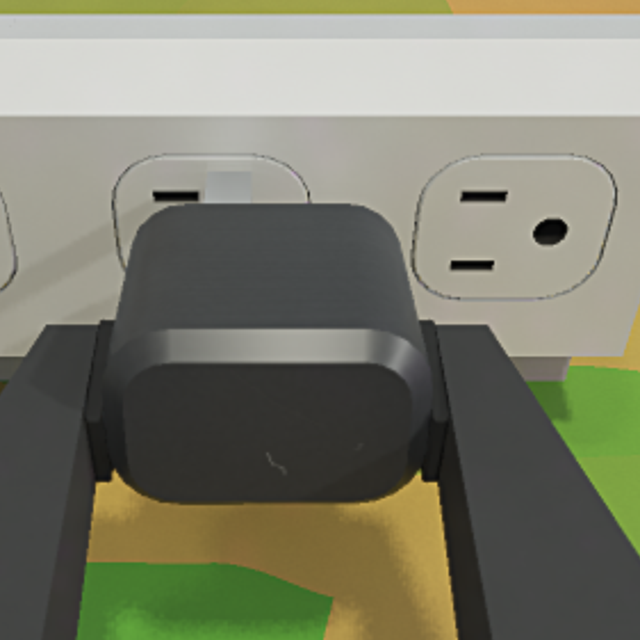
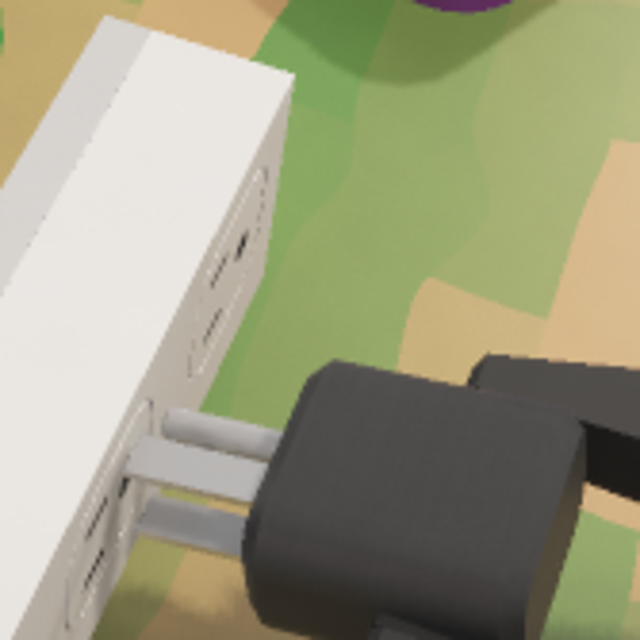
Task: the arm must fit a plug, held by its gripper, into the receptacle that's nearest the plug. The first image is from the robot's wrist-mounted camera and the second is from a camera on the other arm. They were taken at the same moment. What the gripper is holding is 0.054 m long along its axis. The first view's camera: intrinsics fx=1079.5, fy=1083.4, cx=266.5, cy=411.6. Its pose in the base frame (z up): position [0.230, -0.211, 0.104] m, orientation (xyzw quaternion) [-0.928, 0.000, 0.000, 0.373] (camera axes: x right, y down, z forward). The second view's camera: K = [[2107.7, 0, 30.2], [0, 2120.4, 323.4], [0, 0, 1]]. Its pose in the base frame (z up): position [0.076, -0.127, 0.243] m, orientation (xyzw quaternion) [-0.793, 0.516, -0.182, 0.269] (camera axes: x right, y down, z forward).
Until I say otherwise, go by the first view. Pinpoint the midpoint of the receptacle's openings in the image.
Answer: [212, 232]
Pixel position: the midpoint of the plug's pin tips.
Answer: [265, 216]
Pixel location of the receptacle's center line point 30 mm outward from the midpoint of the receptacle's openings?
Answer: [204, 370]
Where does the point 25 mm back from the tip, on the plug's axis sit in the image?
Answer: [266, 299]
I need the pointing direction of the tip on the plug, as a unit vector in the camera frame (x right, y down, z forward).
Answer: [-0.01, -0.57, 0.82]
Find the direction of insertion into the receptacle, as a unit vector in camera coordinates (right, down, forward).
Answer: [0.00, -0.72, 0.69]
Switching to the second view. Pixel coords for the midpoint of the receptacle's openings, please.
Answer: [109, 514]
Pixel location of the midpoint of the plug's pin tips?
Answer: [150, 455]
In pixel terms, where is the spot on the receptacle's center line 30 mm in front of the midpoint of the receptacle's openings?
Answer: [322, 595]
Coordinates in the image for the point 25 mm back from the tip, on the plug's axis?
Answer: [329, 498]
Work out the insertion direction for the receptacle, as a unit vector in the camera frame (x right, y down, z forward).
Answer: [-0.92, -0.32, 0.24]
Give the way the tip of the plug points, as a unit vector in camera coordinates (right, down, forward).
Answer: [-0.90, -0.19, 0.39]
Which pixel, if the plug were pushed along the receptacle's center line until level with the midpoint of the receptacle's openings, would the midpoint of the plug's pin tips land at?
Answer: [133, 449]
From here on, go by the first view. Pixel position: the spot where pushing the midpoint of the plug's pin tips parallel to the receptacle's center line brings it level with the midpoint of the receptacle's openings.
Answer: [265, 206]
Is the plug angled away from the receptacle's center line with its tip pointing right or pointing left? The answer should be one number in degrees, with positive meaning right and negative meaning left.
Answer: 0.2
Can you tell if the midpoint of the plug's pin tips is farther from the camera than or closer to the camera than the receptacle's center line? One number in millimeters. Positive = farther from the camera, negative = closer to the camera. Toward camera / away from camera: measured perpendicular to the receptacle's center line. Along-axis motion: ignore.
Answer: -5.0
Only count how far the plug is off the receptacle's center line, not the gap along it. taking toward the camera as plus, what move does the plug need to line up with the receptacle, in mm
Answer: -5.0 mm
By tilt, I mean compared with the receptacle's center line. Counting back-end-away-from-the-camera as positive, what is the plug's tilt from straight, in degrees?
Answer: -11.3 degrees
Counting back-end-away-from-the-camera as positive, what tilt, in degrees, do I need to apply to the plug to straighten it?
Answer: 11.3 degrees
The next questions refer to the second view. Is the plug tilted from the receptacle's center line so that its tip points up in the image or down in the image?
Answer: down
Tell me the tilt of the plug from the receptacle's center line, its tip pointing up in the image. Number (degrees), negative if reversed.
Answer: -6.3
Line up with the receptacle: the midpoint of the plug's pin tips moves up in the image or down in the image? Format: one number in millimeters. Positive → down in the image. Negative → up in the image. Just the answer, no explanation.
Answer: 9.2
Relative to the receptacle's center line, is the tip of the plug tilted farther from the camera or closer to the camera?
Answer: farther
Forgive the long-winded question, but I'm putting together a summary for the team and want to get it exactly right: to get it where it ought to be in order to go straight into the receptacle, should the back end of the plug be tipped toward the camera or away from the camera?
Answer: Away
